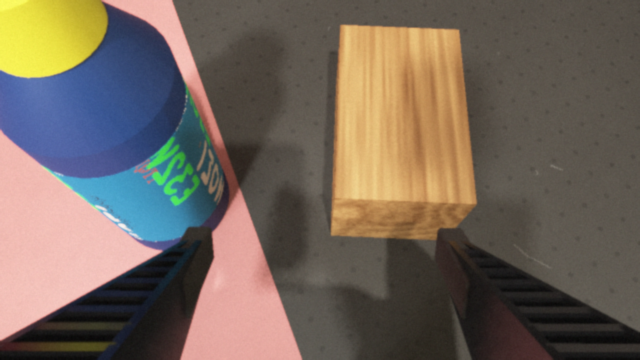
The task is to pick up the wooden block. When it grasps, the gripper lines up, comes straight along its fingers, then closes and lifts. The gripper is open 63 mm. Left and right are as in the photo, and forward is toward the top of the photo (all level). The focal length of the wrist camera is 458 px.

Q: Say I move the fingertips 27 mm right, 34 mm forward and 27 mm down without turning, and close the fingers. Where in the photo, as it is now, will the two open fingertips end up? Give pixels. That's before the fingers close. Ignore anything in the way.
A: (310, 175) and (480, 176)

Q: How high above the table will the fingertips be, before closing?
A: 39 mm

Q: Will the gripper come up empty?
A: No

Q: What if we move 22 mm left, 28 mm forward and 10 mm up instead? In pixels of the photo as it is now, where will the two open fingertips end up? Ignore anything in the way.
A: (139, 139) and (358, 141)

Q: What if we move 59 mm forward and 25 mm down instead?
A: (241, 113) and (404, 114)

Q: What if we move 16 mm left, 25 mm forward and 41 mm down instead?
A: (200, 209) and (362, 210)

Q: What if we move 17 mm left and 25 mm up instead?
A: (121, 213) and (390, 214)

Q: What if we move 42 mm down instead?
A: (236, 274) and (408, 275)
